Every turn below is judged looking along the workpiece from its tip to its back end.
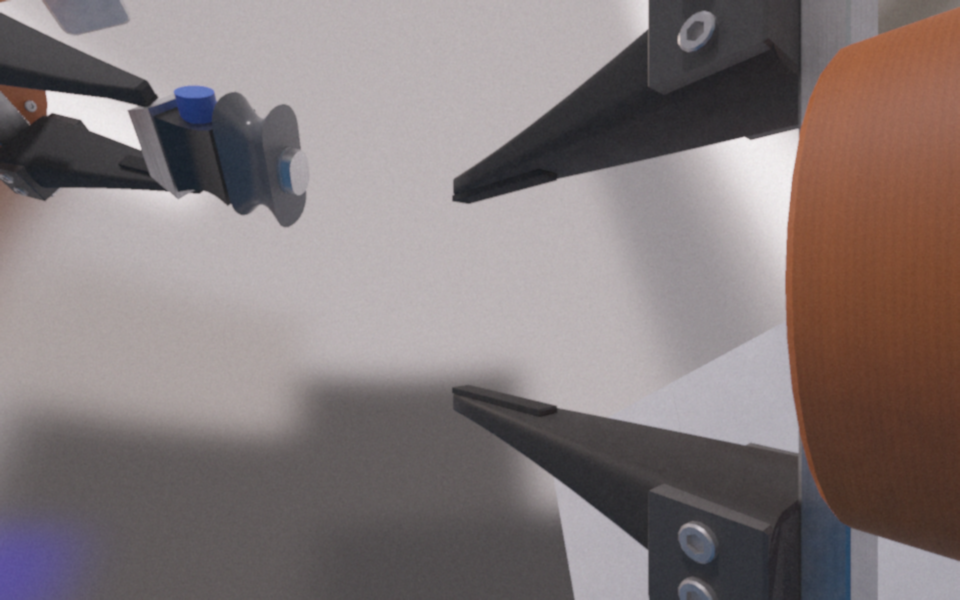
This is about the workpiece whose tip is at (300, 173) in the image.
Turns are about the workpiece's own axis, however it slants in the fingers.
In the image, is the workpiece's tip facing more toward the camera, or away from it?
Toward

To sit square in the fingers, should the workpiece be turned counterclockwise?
Yes
